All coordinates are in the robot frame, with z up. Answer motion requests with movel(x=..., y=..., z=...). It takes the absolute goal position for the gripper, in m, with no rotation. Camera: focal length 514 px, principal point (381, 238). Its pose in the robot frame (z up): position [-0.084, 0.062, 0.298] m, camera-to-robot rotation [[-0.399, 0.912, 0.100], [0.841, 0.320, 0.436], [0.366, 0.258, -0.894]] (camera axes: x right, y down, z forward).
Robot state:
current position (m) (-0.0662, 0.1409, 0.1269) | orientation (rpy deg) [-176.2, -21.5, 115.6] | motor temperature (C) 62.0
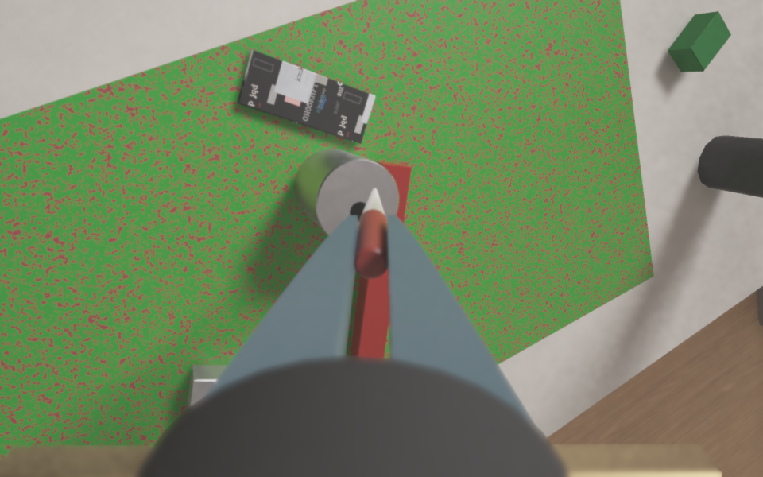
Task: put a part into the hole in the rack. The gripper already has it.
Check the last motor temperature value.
62.0 C

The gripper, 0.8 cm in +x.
movel(x=-0.0582, y=0.1409, z=0.1269)

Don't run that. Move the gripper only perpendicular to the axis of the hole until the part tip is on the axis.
movel(x=-0.0524, y=0.1454, z=0.1269)
